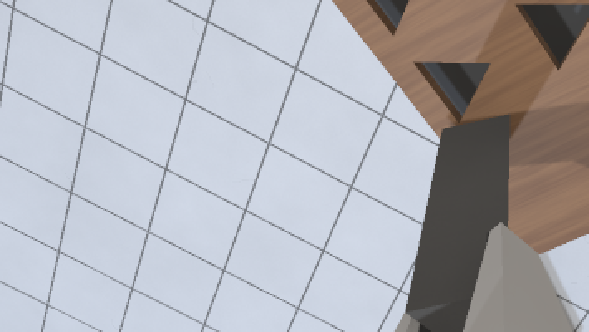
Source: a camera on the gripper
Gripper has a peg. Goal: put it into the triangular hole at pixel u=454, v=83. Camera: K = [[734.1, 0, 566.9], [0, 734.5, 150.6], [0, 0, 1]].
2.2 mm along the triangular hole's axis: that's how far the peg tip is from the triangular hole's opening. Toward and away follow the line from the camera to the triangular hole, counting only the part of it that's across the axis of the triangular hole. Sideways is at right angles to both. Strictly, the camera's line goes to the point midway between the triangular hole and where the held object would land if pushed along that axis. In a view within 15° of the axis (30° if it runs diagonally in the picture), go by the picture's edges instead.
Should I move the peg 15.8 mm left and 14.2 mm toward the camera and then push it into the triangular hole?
Not yet. Swing the peg's rear end 7° left and 7° away from the camera, pivoting on its leading end. Roll it 11° clockwise, as seen from its rear end. Then make that move, and slide it straight in.
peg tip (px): (481, 138)
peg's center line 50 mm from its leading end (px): (474, 219)
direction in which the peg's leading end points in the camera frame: [-0.06, -0.47, 0.88]
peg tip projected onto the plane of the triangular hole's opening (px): (482, 135)
